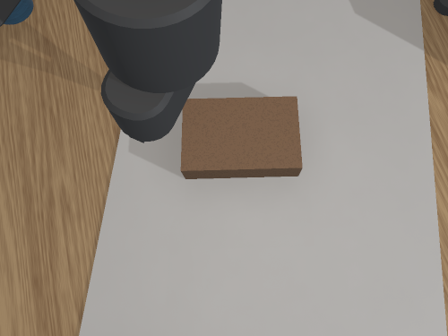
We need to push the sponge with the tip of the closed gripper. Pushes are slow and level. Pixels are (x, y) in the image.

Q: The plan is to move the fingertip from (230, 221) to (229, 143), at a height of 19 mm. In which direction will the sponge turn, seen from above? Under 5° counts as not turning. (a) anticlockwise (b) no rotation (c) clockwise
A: c
